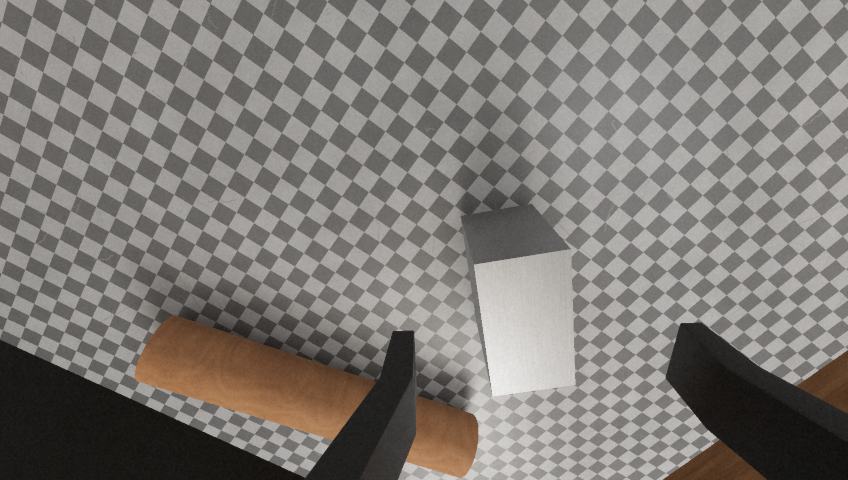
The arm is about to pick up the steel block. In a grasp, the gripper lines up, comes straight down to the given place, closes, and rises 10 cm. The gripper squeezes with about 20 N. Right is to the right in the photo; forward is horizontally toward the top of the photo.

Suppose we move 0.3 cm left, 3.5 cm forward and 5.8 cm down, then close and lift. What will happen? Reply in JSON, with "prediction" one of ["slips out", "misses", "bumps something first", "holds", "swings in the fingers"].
{"prediction": "misses"}

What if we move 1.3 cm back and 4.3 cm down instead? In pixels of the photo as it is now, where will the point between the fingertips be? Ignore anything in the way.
(511, 314)

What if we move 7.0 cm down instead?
(501, 258)

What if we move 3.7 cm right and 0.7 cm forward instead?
(665, 337)

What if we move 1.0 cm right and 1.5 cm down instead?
(558, 327)

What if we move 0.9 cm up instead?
(552, 376)

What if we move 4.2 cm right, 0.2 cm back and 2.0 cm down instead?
(640, 323)
